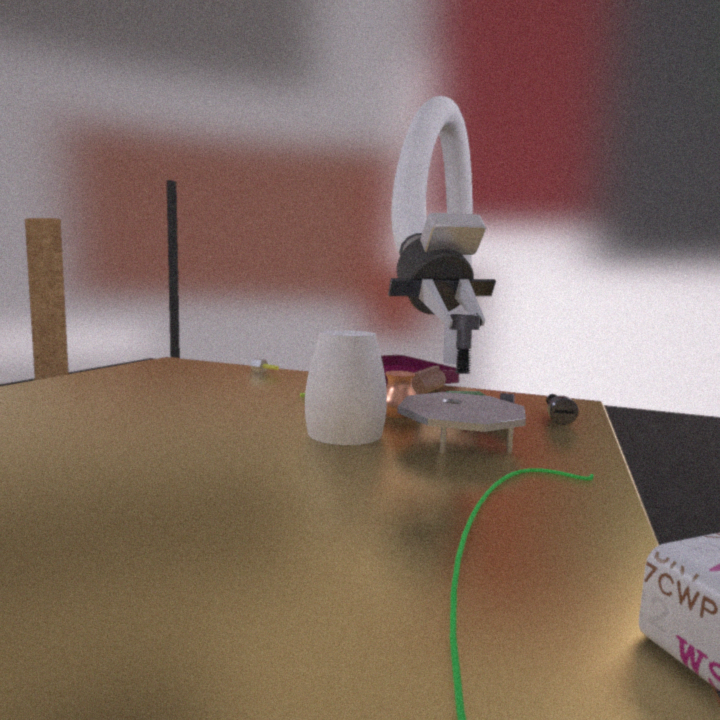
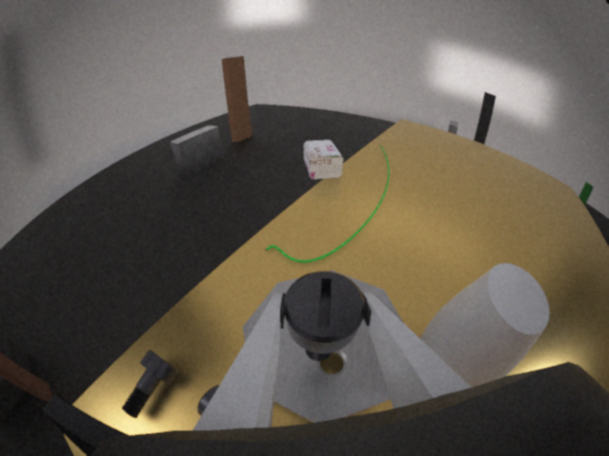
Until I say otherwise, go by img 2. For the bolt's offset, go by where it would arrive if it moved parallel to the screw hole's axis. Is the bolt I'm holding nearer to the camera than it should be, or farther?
It's nearer than it should be.
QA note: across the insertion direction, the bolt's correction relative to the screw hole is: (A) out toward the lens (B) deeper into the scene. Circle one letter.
B
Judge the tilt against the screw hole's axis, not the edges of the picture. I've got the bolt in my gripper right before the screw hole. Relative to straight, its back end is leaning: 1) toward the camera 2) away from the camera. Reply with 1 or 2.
1
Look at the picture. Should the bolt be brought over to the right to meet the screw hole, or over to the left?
right
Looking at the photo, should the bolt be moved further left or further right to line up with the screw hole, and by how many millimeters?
Further right, 10 mm
